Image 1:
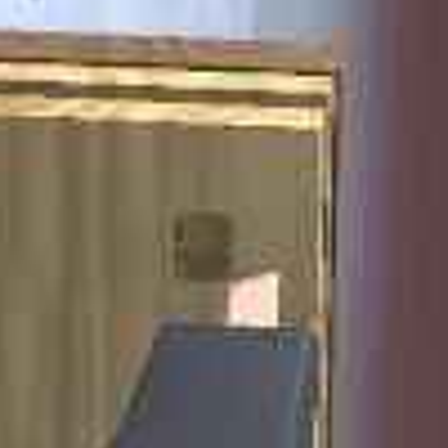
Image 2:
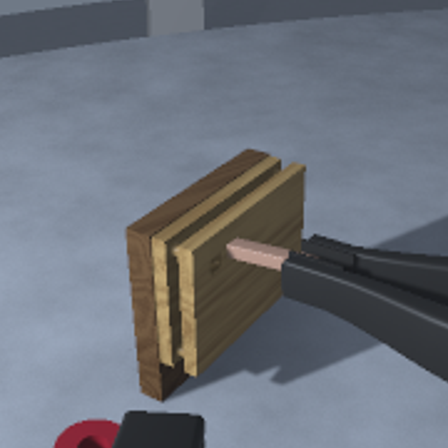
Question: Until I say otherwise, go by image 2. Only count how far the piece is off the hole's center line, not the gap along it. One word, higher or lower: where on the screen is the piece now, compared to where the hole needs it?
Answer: higher

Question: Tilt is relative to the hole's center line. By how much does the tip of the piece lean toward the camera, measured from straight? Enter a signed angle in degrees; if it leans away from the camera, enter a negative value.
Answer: -3°

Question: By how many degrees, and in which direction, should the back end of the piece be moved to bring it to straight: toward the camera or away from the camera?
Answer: 3°, away from the camera

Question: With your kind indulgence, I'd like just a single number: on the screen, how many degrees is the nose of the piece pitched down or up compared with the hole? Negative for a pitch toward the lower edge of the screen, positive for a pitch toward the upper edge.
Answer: -4°
